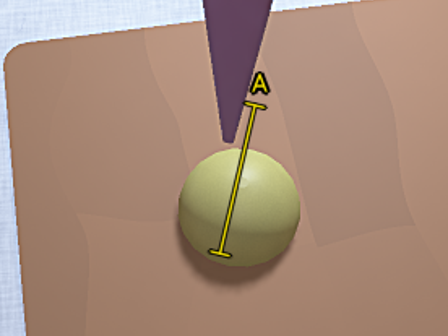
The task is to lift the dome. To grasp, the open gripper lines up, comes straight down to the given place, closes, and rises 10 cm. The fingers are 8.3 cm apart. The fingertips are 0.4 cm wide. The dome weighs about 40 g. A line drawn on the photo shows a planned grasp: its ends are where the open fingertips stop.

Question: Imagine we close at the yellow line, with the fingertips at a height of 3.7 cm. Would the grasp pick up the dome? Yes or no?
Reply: No
